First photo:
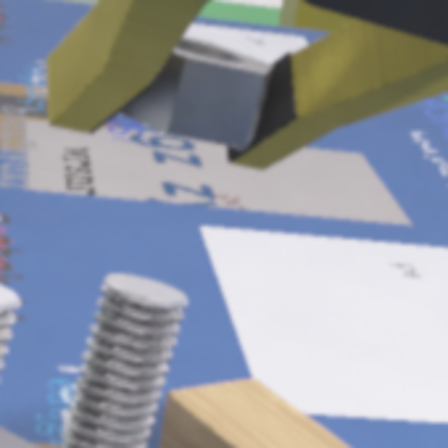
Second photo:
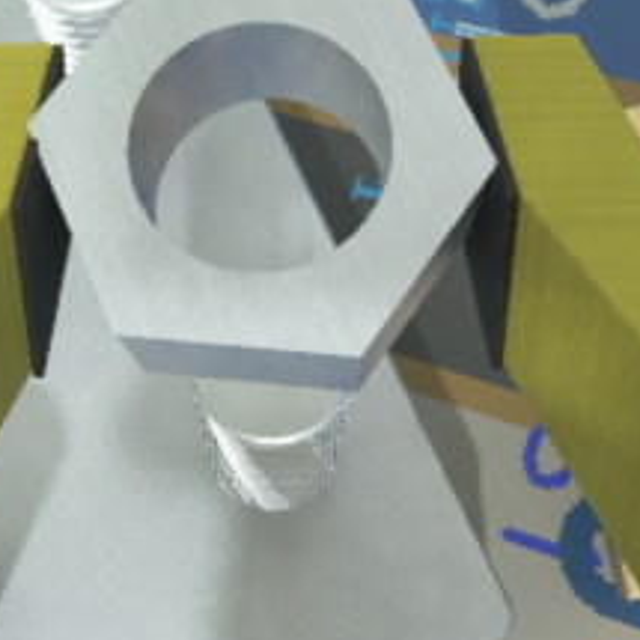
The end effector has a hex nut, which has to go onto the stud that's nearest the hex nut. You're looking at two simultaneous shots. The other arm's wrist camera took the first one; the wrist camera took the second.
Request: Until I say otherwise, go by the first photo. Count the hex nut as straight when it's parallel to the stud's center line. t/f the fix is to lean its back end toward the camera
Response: false
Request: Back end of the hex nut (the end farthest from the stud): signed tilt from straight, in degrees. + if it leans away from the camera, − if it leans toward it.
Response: -4°
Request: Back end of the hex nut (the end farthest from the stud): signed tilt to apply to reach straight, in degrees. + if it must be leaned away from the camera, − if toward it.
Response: 4°
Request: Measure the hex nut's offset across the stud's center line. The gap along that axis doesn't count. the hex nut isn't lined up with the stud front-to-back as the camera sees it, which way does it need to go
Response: forward, toward the camera
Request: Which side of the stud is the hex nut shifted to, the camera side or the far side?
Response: The far side, 4 mm.
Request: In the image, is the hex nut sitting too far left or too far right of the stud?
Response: Left
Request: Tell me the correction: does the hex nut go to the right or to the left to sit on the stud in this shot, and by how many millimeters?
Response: To the right, 3 millimeters
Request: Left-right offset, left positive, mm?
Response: 3 mm
